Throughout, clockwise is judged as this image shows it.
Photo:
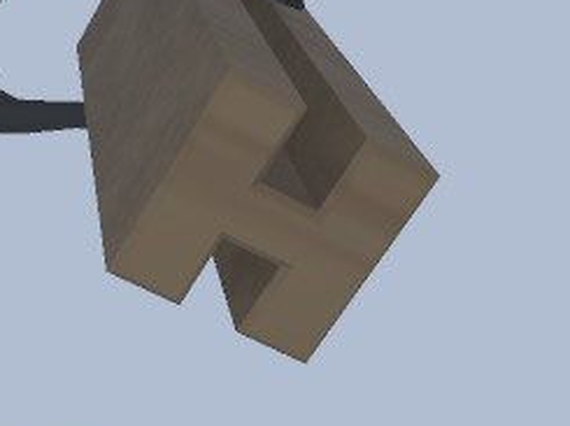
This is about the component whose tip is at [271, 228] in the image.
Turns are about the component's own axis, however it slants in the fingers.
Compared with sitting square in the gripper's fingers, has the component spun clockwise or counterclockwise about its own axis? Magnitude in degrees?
Counterclockwise, 1 degree
